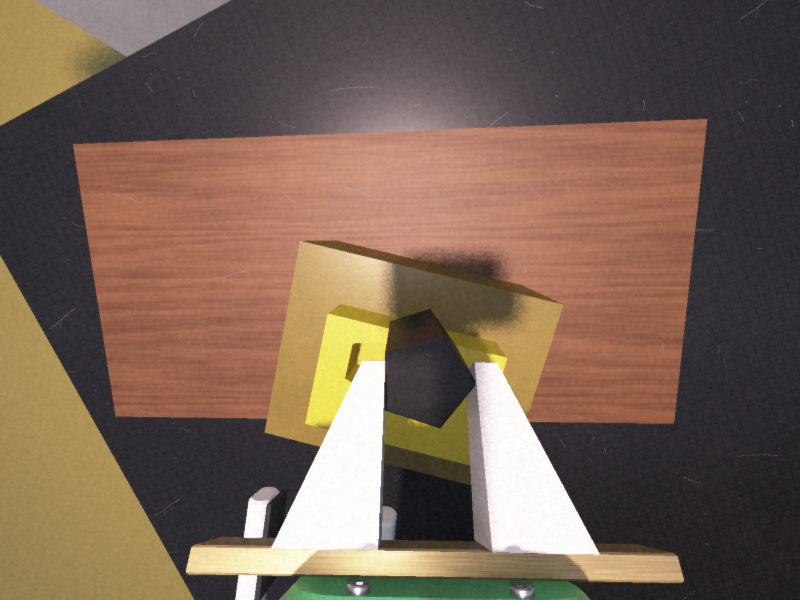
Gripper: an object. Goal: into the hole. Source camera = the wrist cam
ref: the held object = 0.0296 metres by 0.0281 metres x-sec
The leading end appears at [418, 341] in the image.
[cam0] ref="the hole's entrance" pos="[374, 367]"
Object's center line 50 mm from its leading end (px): [425, 382]
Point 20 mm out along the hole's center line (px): [367, 383]
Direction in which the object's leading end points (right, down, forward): [0.00, -0.13, 0.99]
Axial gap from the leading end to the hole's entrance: 14.4 mm
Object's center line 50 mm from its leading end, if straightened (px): [416, 386]
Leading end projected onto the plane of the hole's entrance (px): [418, 333]
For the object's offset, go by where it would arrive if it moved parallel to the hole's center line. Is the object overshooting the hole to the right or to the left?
right
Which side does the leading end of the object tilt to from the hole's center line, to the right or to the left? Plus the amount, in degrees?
Left, 3°
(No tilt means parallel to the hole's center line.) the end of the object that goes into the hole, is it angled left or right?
left
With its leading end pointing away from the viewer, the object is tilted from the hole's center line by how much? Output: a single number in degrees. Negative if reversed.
2
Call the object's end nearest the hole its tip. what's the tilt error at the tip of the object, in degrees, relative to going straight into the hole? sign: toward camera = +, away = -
-2°
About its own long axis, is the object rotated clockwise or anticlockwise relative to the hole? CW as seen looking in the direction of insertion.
Anticlockwise
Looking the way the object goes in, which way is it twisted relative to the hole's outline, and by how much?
Counterclockwise, 12°
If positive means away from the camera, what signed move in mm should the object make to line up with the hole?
+22.2 mm
